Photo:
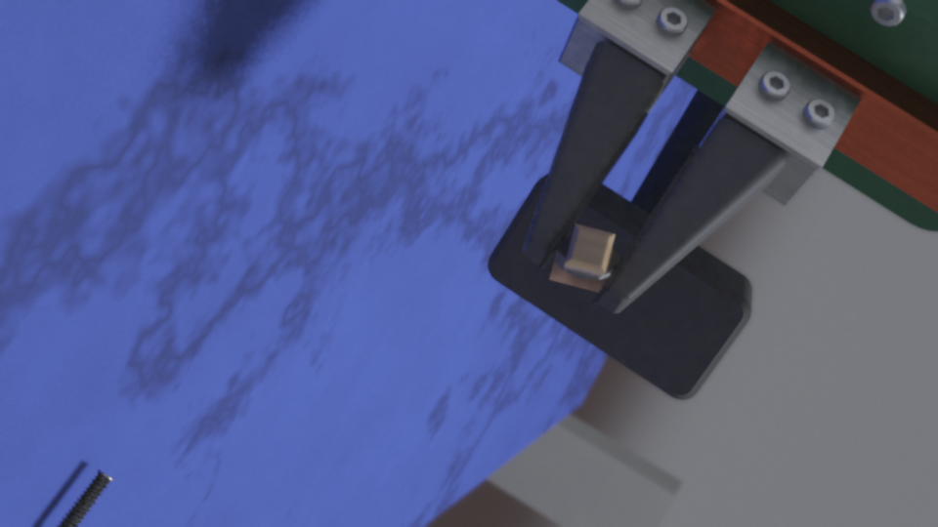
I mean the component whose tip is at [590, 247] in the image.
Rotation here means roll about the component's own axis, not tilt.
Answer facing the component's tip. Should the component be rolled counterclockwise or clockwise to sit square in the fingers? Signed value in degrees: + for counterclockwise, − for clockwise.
-19

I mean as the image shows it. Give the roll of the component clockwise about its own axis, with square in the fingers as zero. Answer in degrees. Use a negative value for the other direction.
-19

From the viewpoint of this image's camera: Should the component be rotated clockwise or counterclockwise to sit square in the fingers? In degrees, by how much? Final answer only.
19° clockwise
